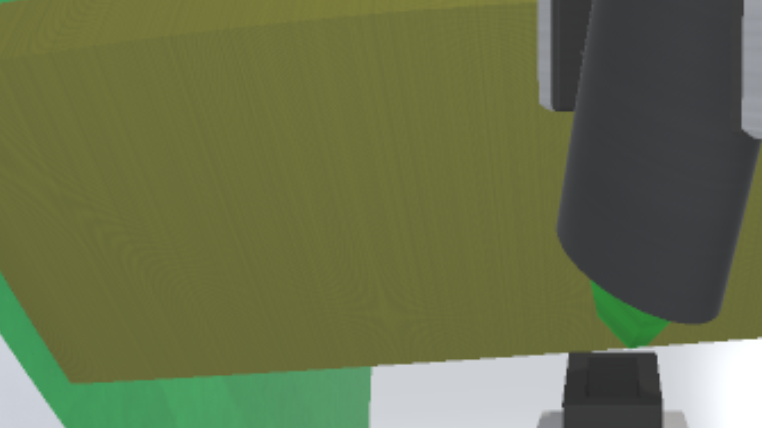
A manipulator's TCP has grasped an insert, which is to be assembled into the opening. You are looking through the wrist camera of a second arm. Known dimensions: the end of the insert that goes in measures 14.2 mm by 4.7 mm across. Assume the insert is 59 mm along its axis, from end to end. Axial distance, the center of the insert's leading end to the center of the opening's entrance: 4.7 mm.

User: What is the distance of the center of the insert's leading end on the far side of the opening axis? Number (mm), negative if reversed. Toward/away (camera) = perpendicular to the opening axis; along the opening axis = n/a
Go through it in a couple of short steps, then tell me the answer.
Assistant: Tip at [621, 331], opening at [612, 376]
Gap along the axis ≈ 4.7 mm
Pushed straight in, it lands at [621, 364]
Its miss has a component of 11.8 px away from the camera
Scale that way ≈ 2.38 px/mm
Offset = 11.8 / 2.38 = 5.0 mm
Answer: 5.0

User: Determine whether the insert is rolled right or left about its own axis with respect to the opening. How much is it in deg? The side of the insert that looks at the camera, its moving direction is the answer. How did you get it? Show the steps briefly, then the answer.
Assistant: Across its tip, its midline runs from [613, 332] to [630, 329]
Matched to the opening, that would run from [611, 329] to [632, 332]
So it's rolled about 31° right
Answer: right, 31°

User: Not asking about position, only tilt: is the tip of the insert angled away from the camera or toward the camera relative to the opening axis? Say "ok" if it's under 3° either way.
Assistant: away

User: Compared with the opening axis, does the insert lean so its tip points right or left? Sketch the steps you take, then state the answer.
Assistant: Tip at [621, 331]
30 mm back along its center line: [663, 122]
If it were straight, that would be at [622, 105]
The difference has a component of 39.3 px right
At about 8.03 px/mm, that's 39.3 / 8.03 = 4.9 mm
Its back end leans asin(4.9 / 30) = 9° that way, so its tip points left
Answer: left
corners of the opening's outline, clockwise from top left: [588, 357], [636, 357], [639, 397], [585, 397]
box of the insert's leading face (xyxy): [597, 313, 646, 349]
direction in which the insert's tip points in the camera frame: [-0.17, 0.86, 0.49]
